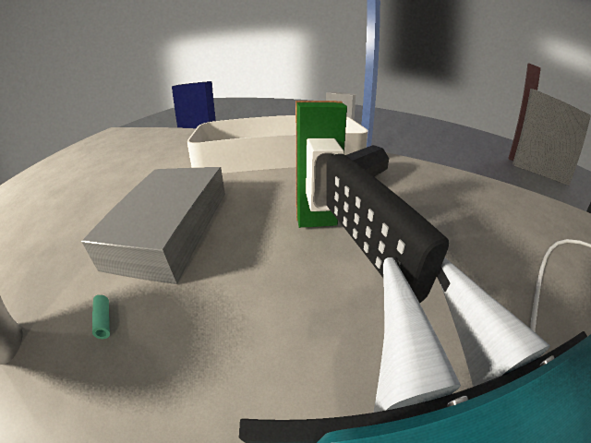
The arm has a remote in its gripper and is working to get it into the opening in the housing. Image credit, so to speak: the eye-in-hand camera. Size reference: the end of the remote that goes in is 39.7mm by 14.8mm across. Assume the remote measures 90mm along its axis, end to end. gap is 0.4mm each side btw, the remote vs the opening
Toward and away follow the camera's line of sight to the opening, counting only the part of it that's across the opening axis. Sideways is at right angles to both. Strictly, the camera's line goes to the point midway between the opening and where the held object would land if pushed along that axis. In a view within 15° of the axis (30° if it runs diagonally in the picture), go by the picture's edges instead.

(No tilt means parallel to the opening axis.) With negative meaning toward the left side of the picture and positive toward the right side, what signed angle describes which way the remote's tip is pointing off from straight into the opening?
-12°

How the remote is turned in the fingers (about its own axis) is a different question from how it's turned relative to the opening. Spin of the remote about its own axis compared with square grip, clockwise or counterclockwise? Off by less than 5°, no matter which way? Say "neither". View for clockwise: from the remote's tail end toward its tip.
neither

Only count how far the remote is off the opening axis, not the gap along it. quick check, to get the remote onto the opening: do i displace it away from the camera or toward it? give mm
away from the camera, 1.4 mm

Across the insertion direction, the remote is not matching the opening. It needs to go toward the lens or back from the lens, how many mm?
Back from the lens, 1.4 mm.

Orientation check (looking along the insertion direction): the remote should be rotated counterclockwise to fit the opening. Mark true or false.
False

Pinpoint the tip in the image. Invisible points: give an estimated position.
(336, 181)

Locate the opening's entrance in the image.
(326, 182)

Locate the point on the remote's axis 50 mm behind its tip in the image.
(378, 224)

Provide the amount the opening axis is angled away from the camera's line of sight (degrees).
29°

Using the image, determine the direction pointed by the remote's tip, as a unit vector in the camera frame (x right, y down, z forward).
[-0.31, -0.53, 0.79]

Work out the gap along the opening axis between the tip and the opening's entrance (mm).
7.1 mm

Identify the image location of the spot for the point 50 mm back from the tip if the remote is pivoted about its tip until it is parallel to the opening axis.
(357, 227)
